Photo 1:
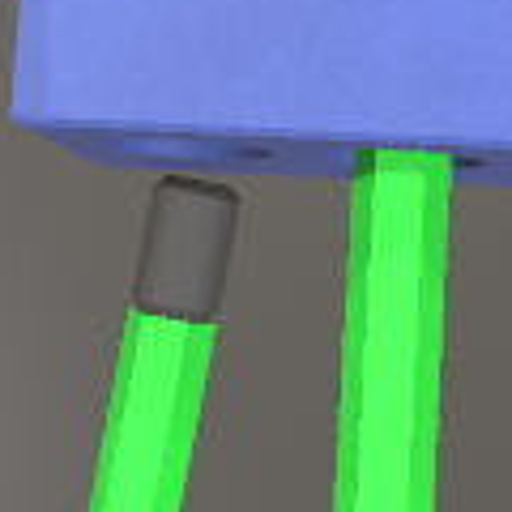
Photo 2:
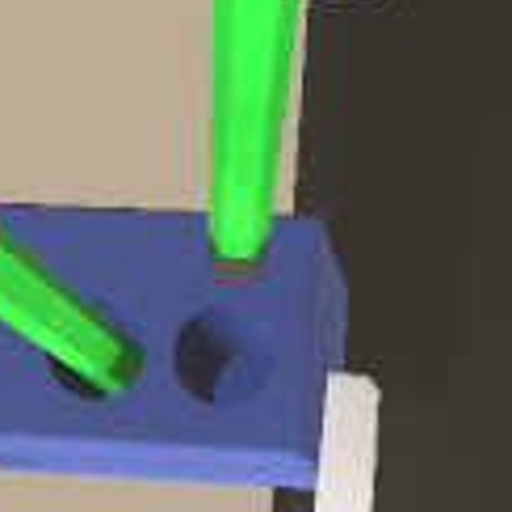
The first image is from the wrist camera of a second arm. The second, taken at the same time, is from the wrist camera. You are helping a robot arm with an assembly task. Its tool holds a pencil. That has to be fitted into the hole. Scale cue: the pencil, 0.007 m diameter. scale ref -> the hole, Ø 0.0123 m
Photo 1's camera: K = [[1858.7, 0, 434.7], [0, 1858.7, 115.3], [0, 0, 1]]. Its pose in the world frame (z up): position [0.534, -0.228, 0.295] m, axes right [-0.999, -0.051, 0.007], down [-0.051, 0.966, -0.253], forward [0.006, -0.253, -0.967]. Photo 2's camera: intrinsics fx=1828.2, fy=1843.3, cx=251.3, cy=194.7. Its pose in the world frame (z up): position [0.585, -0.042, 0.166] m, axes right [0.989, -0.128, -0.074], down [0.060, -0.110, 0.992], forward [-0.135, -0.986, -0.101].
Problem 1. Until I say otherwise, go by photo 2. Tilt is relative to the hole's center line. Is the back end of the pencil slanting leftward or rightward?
It slants rightward.

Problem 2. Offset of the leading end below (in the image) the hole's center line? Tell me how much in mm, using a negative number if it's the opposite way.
-11.5

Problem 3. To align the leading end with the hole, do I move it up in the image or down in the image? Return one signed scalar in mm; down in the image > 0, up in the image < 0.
11.5

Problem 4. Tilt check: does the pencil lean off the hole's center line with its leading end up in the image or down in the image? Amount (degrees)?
4 degrees down

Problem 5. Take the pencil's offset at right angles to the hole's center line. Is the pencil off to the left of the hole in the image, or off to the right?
It's off to the right.

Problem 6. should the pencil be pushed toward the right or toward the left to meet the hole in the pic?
toward the left
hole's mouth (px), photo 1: [189, 149]
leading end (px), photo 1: [199, 180]
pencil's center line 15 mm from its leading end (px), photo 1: [162, 367]
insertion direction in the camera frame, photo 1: [0.05, -0.99, 0.13]
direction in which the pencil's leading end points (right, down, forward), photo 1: [0.19, -0.98, 0.04]
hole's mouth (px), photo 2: [223, 354]
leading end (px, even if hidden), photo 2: [236, 257]
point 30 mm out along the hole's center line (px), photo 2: [185, 310]
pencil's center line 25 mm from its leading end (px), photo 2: [241, 193]
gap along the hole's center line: 1.2 mm
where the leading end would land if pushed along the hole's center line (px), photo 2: [237, 259]
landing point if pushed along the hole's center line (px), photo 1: [200, 165]
